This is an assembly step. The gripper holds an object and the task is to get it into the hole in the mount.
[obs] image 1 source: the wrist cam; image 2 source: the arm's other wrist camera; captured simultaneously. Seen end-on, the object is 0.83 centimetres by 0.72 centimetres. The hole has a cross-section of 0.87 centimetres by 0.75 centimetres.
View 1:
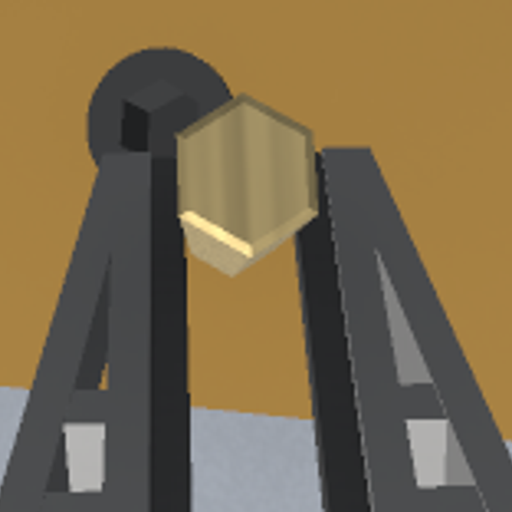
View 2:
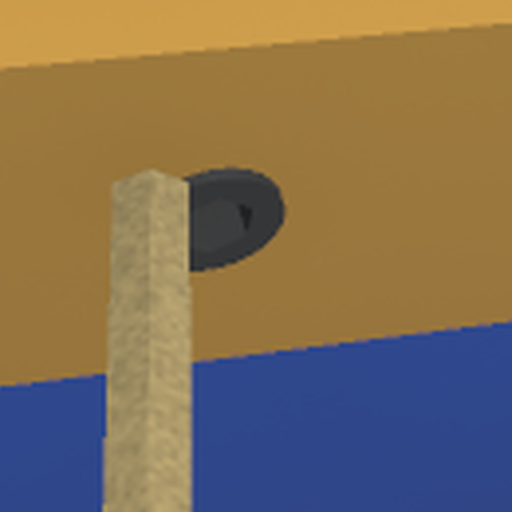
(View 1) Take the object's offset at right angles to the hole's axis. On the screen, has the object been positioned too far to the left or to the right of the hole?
It has been positioned too far to the right.

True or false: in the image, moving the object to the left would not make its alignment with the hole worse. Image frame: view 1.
True

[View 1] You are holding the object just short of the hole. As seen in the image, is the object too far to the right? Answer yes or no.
Yes

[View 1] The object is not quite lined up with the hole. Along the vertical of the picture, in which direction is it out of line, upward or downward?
Downward

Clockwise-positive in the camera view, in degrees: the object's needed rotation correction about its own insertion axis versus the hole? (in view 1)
6°

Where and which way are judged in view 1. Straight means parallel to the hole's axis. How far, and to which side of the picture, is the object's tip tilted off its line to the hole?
13° to the left

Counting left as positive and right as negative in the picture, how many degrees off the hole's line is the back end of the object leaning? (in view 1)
-13°

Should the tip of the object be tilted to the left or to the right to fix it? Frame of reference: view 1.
The tip should be tilted to the right.
